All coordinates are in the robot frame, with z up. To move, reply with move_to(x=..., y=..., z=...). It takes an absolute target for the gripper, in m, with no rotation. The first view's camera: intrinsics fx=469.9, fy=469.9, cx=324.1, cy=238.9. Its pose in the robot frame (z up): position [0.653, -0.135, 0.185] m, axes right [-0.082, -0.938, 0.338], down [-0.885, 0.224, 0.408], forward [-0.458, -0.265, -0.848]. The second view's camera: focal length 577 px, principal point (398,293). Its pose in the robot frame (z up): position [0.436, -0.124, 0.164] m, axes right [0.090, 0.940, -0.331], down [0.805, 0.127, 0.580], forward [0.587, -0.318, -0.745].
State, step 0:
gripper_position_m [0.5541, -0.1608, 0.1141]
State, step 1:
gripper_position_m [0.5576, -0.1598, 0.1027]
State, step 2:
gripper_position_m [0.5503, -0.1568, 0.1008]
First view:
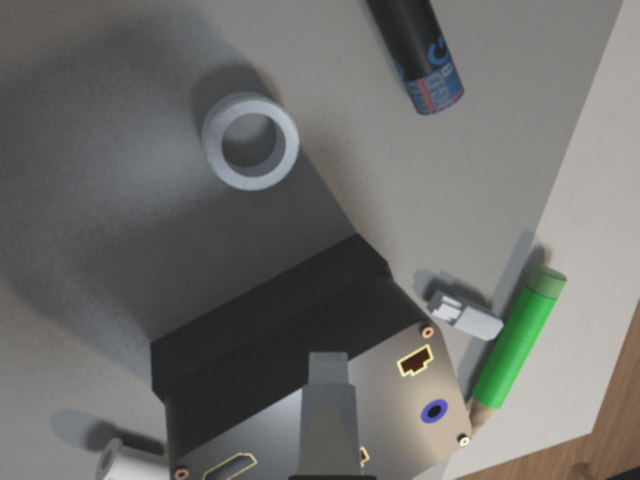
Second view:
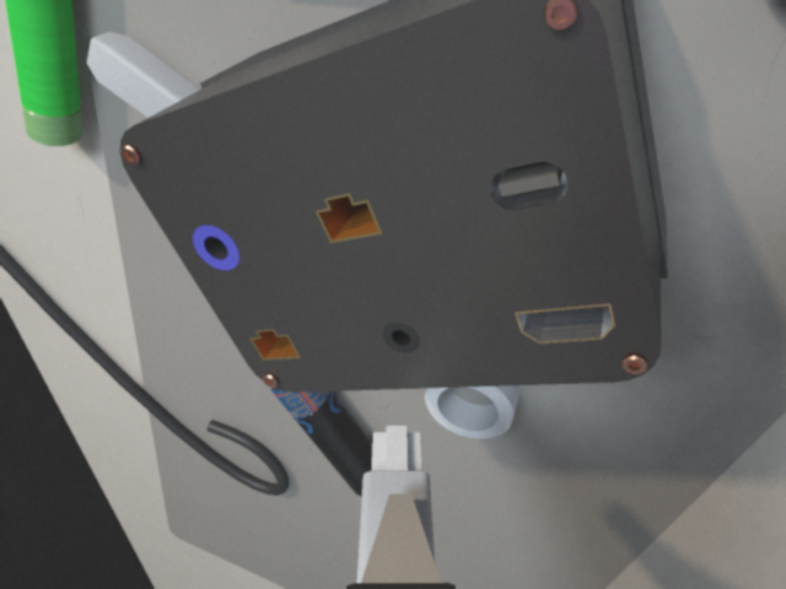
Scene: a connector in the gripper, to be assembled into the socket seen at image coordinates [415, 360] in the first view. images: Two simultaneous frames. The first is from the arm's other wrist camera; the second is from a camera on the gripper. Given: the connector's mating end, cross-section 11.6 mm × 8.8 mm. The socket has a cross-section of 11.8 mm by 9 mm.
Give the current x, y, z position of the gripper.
[0.5503, -0.1568, 0.1008]
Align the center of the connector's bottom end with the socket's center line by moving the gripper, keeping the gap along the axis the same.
move_to(x=0.5314, y=-0.1914, z=0.1008)
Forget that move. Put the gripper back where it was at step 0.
move_to(x=0.5541, y=-0.1608, z=0.1141)
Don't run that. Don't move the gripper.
move_to(x=0.5503, y=-0.1568, z=0.1008)
